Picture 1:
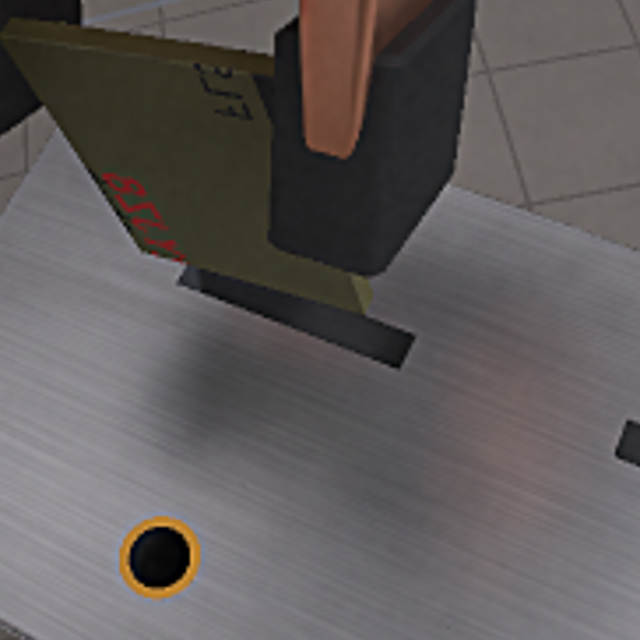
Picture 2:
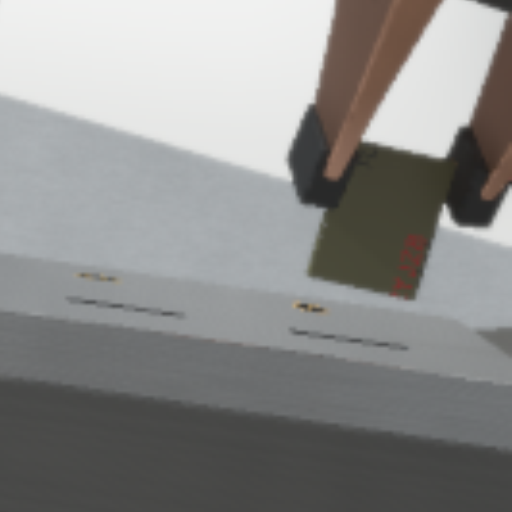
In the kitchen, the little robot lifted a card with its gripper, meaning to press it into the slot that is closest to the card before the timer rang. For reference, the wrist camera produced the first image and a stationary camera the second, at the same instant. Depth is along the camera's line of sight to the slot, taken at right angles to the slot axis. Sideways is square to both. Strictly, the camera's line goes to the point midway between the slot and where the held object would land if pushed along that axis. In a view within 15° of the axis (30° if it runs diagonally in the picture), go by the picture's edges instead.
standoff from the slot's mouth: 11.2 mm
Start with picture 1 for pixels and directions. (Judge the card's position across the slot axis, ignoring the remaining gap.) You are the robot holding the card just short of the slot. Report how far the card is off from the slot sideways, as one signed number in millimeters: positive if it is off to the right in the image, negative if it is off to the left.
-2.5 mm
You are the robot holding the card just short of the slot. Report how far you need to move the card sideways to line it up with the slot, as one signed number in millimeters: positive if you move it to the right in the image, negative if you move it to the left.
+2.5 mm
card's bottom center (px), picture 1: (252, 273)
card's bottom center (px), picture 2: (359, 288)
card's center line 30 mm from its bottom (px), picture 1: (141, 61)
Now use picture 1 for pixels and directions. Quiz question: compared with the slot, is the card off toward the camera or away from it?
Toward it
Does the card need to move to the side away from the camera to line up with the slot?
Yes
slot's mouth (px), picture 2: (349, 339)
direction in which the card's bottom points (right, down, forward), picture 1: [0.33, 0.42, 0.84]
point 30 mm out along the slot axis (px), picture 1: (233, 137)
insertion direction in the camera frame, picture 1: [0.26, 0.39, 0.89]
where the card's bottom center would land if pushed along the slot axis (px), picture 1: (273, 326)
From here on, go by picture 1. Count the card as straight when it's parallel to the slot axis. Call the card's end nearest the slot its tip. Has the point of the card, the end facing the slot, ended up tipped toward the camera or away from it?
Toward the camera
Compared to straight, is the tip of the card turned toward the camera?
Yes
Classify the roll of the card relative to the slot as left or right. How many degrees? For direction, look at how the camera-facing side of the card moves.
right, 2°
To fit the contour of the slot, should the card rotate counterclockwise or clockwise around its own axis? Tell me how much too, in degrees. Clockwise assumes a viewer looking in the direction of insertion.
clockwise, 2°
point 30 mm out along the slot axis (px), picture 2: (375, 207)
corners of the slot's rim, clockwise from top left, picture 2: (287, 328), (405, 346), (412, 350), (292, 333)
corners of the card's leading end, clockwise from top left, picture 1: (151, 235), (374, 296), (365, 316), (141, 252)
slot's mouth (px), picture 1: (292, 308)
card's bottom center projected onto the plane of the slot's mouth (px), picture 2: (350, 337)
